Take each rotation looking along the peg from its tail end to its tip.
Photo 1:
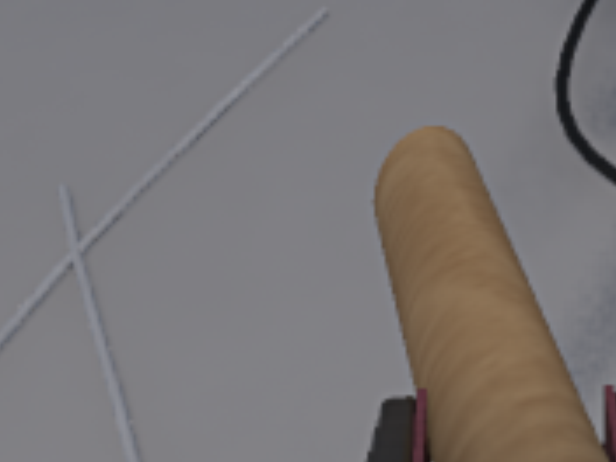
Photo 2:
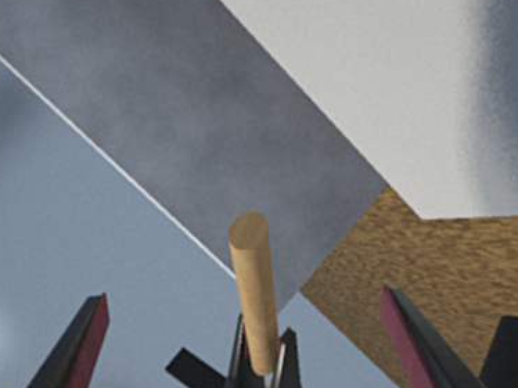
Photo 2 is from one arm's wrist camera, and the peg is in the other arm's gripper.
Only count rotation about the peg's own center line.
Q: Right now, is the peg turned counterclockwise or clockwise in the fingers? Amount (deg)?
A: 18° clockwise
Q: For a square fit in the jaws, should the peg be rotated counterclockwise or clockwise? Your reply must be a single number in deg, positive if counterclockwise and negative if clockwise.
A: 18
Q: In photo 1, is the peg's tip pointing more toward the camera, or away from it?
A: Away
